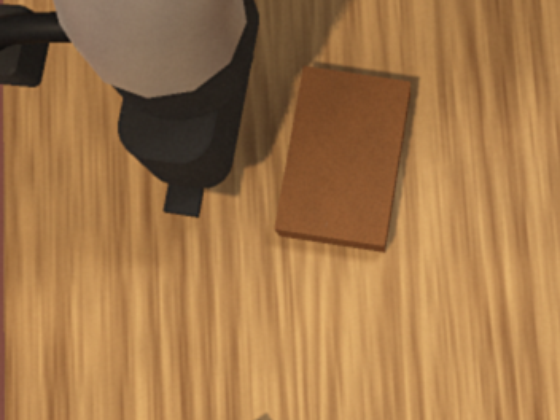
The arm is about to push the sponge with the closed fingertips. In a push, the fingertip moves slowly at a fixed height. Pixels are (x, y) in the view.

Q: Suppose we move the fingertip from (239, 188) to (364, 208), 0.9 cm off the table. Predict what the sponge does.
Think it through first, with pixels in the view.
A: In the view, it goes mostly right.
The center of mass is at (344, 159).
The push's line passes below the center of mass.
Pushing right, below the center of mass, turns it counterclockwise.
Answer: It slides, and turns counterclockwise by about 40° (seen from above).
